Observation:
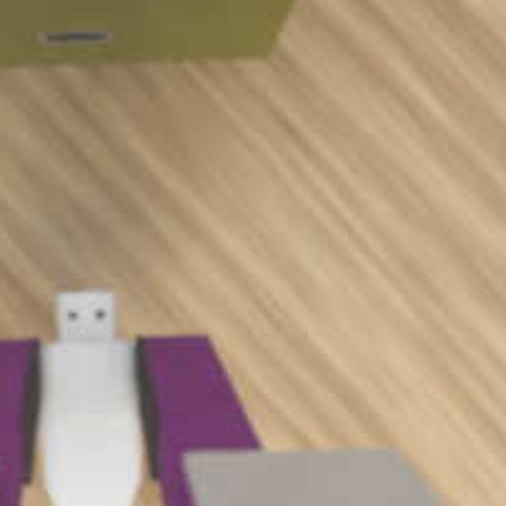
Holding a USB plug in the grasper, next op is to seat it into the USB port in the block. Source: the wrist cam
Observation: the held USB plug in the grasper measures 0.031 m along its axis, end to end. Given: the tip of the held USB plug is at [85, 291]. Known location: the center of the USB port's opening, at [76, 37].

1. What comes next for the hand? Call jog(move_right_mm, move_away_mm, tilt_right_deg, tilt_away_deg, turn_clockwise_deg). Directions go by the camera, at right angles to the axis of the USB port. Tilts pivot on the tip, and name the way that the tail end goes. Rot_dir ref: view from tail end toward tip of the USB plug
jog(-0.1, 0.1, 0, 0, 0)
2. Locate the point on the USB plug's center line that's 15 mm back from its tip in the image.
[89, 403]
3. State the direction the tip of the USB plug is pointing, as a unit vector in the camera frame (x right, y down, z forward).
[-0.03, -1.00, 0.05]
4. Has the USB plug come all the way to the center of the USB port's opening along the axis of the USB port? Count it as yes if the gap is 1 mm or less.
No
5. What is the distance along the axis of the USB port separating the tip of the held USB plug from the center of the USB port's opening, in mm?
34.8
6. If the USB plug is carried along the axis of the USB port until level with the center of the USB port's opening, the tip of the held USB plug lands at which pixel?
[76, 36]
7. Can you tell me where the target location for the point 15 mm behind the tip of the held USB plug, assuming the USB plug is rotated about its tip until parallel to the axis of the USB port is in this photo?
[89, 403]
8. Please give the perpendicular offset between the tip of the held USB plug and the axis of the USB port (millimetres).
0.1
